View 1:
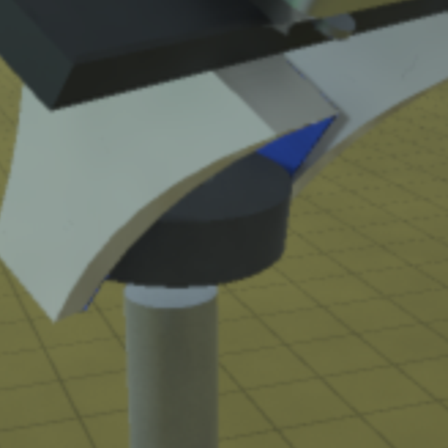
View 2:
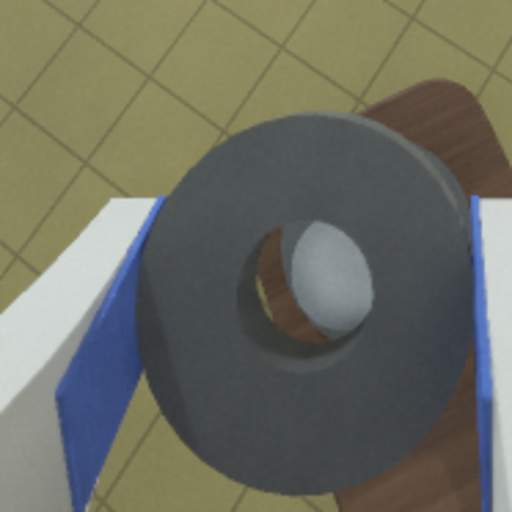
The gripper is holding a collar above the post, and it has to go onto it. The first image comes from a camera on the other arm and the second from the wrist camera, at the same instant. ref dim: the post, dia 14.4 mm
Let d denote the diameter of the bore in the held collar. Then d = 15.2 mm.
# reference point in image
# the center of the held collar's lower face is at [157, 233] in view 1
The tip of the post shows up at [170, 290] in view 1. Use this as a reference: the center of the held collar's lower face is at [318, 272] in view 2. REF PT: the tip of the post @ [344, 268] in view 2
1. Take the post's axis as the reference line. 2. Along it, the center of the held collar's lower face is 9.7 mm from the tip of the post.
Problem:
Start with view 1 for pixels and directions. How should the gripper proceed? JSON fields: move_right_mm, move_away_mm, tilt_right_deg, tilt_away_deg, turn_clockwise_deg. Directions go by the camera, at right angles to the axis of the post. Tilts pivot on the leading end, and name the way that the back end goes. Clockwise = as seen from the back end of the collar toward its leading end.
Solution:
{"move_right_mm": 1.7, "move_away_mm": 1.3, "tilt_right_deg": -5, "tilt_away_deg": 4, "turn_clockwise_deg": 0}
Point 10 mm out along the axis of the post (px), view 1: [169, 228]
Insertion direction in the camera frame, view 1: [0.03, 0.94, 0.33]
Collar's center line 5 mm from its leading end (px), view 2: [311, 283]
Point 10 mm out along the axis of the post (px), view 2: [334, 278]
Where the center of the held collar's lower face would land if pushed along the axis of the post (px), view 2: [329, 264]
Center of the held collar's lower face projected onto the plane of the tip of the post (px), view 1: [159, 293]
